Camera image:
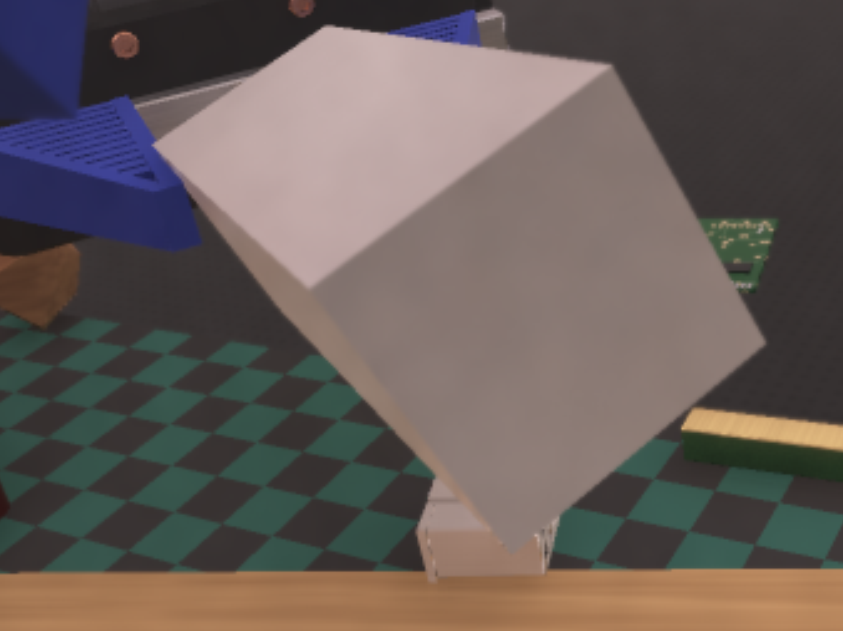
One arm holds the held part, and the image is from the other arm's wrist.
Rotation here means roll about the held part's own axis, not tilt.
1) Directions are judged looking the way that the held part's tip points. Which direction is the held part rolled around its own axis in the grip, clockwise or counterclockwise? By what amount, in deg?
clockwise, 20 degrees

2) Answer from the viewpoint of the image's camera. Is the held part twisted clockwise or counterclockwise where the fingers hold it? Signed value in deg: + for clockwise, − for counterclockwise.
-20
